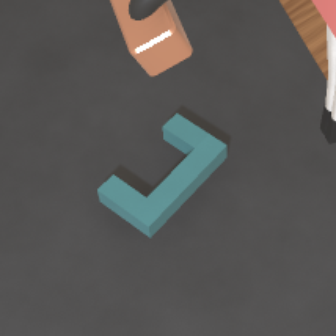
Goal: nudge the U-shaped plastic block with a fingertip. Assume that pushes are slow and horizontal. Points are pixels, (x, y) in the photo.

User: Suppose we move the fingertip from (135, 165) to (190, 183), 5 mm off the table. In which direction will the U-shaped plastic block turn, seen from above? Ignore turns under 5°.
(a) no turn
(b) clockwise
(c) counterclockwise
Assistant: a
